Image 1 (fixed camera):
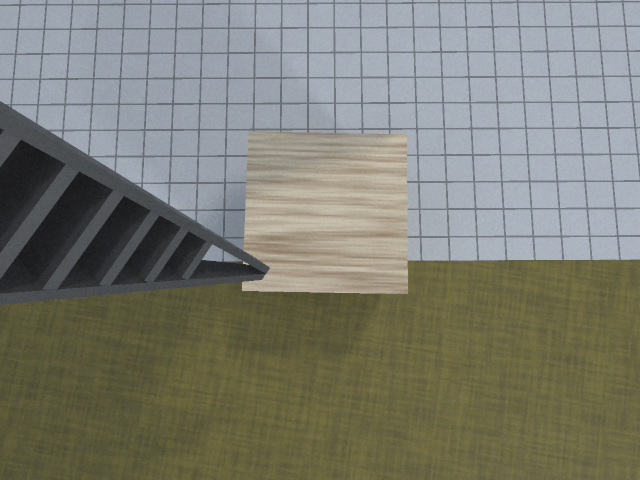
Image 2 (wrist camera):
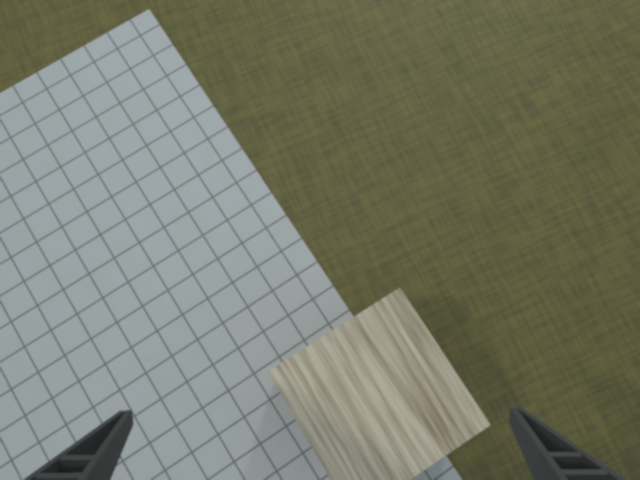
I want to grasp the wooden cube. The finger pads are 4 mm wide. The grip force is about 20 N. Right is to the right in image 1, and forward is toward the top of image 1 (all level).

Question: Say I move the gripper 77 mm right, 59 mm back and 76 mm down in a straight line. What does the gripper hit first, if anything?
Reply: Nothing
